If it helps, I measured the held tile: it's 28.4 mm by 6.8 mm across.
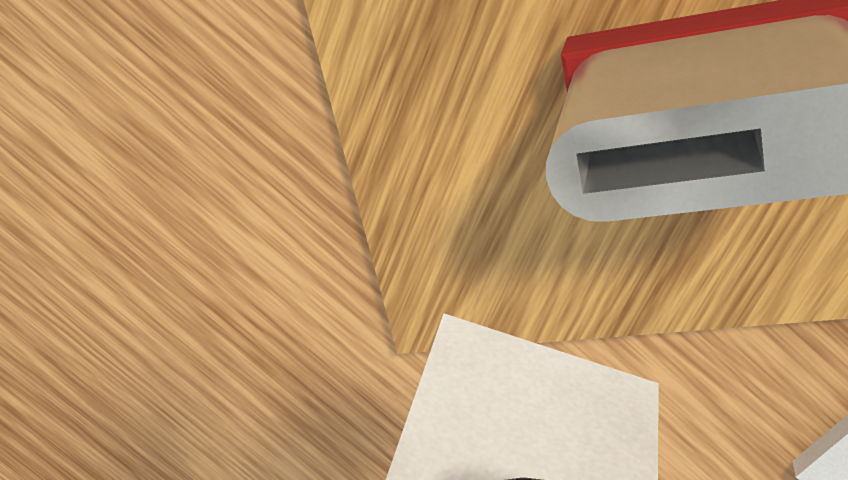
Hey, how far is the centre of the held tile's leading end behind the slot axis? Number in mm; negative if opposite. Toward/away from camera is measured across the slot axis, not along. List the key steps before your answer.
Tip at (542, 366), slot at (668, 162)
Gap along the axis ≈ 44.6 mm
Pushed straight in, it lands at (570, 226)
Its miss has a component of 72.6 px away from the viewer
Scale that way ≈ 5.59 px/mm
Offset = 72.6 / 5.59 = 13.0 mm
So: 13.0

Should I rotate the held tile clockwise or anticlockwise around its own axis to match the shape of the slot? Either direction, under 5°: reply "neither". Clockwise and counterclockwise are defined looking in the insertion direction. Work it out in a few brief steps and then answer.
Across its tip, its midline runs from (437, 332) to (648, 401)
Matched to the slot, that would run from (437, 373) to (655, 359)
So it's rolled about 27° clockwise
So: Anticlockwise

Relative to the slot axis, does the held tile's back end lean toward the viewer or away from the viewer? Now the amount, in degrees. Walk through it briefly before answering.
If it were straight, the held tile would be seen about 33° from end-on
It's seen about 38° from end-on
Its back end leans 38 - 33 = 5° away from the viewer, so its tip points toward the viewer
So: 5° away
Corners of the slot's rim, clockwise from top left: (576, 153), (760, 128), (764, 171), (582, 193)
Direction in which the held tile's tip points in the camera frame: [0.22, -0.49, 0.84]
